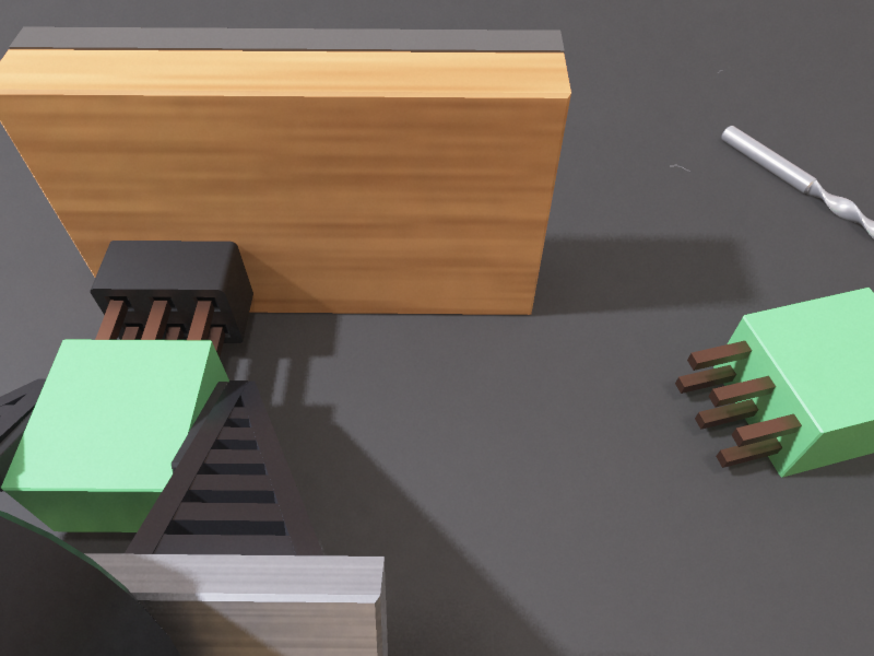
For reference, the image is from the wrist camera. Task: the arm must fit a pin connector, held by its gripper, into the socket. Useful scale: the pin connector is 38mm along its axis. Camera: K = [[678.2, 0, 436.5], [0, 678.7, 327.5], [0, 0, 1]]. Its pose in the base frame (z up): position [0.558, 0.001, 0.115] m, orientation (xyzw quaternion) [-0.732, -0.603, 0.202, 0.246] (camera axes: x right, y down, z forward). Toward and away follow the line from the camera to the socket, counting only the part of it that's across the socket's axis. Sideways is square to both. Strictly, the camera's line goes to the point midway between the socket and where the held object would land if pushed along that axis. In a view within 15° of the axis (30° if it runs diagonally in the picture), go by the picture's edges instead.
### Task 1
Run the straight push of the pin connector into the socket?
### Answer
Yes. It's lined up and straight, so guide it straight in.
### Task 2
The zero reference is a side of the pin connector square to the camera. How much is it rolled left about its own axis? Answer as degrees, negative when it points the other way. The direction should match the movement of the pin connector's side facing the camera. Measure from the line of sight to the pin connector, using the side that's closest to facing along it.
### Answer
+27
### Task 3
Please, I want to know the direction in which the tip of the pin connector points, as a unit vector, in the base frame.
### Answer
[-0.98, 0.20, 0.00]
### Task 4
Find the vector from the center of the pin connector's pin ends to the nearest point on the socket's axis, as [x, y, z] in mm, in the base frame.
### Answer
[0.0, 0.0, 0.0]
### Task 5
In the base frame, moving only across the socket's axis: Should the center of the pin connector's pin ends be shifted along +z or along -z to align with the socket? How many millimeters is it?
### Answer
0.0 mm
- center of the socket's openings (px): [169, 317]
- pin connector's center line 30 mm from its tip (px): [124, 465]
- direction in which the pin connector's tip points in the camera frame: [0.01, -0.80, 0.60]
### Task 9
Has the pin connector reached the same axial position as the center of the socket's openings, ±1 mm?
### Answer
yes
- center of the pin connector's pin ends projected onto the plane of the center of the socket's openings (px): [169, 317]
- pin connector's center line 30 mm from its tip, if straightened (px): [123, 464]
